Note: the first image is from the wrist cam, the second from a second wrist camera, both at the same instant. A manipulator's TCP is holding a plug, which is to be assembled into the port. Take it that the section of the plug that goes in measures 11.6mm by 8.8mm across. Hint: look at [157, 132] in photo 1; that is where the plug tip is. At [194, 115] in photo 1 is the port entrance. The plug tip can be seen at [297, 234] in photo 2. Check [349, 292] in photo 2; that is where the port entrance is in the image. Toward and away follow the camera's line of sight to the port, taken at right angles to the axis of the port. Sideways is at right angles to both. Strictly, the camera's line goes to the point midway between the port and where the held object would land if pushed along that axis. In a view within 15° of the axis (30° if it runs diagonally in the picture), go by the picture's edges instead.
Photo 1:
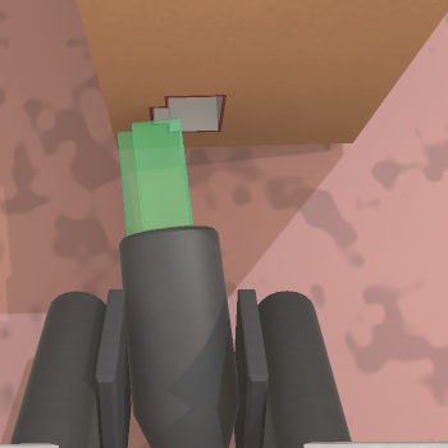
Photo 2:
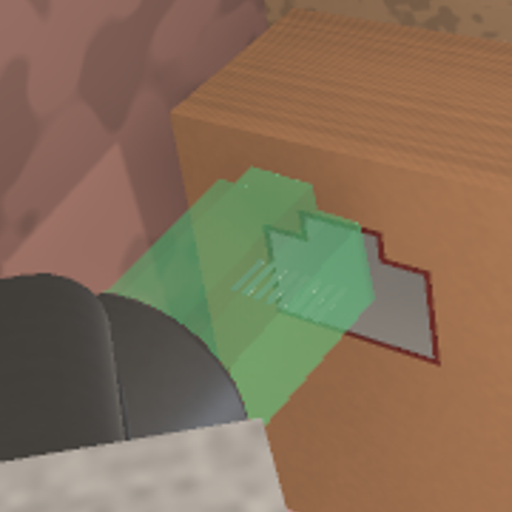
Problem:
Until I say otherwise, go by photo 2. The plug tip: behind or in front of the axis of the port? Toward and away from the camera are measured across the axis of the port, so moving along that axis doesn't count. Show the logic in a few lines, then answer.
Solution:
Photo 2: tip at [297, 234], port at [349, 292]
Photo 1: tip at [157, 132], port at [194, 115]
Let g be the gap along the axis, d the offset away from photo 2's camera, and s the offset to the right in photo 2
s ≈ -5.3 mm
In photo 2 it looks -0.7 mm out along the axis: 0.77 g + 0.64 d + 0.02 s = -0.7
In photo 1 it looks -5.5 mm across the axis (right is positive): 0.77 d + 0.64 s = -5.5
Solving: g = 1.5 mm, d = -2.7 mm
So: in front

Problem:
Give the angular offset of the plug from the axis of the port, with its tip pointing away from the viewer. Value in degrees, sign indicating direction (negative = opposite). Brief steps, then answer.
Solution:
If it were straight, the plug would be seen about 50° from end-on
It's seen about 56° from end-on
Its back end leans 56 - 50 = 6° away from the viewer, so its tip points toward the viewer
So: -6

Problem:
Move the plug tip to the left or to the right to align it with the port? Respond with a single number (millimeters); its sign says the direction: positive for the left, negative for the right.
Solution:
-5.3
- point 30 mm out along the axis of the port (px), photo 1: [203, 336]
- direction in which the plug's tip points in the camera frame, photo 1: [-0.12, -0.95, 0.30]
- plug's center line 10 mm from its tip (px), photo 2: [212, 325]
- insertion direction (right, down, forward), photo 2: [0.66, -0.47, 0.59]
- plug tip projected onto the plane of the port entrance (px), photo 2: [309, 222]
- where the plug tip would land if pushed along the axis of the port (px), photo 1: [157, 122]

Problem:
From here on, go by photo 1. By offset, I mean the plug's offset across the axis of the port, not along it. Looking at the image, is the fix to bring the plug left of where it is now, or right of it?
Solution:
The fix is to bring it right.

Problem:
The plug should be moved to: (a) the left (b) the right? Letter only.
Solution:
b
